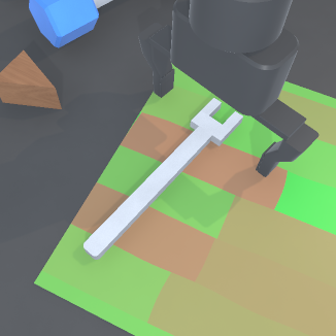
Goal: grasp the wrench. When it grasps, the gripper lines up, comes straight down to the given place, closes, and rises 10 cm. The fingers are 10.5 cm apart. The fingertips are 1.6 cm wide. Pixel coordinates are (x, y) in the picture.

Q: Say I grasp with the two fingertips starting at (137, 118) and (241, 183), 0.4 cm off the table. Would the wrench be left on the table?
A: No
